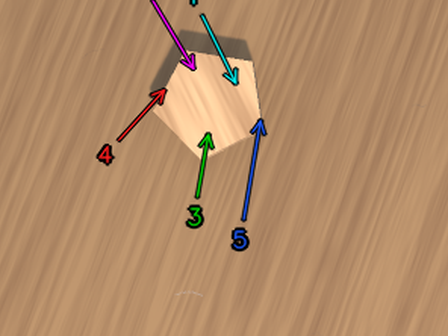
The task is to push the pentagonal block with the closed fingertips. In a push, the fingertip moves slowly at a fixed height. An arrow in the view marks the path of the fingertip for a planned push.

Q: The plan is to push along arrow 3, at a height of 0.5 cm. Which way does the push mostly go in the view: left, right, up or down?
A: up

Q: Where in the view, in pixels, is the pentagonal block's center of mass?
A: (212, 103)

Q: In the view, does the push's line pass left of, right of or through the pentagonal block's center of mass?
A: Through it

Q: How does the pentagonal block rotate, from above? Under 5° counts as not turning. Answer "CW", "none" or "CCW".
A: none
